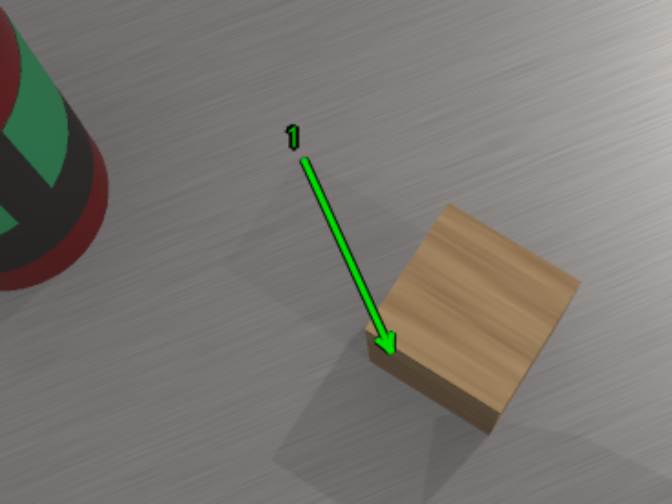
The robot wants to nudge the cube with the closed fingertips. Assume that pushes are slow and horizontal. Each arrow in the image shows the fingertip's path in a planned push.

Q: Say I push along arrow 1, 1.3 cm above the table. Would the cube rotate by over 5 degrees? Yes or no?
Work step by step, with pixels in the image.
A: The push goes from (304, 160) to (390, 350).
In the image, it goes mostly down.
The center of mass is at (469, 324). Projected to the push's height, it's at (468, 328).
The push's line passes left of the center of mass.
Pushing down, left of the center of mass, turns it counterclockwise.
Answer: Yes
